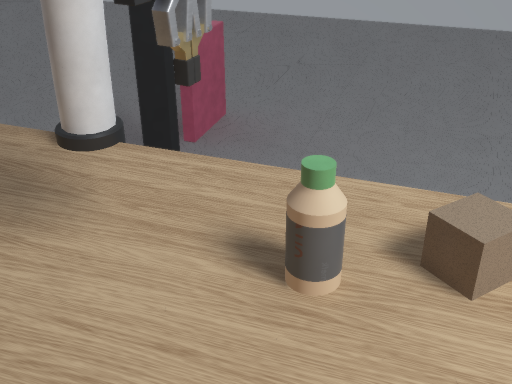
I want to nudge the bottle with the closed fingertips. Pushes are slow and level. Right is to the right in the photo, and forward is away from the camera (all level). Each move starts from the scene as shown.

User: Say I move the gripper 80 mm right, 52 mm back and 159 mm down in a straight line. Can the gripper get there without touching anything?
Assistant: No.

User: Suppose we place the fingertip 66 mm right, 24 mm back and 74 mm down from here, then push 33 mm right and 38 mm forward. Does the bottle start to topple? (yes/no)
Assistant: yes
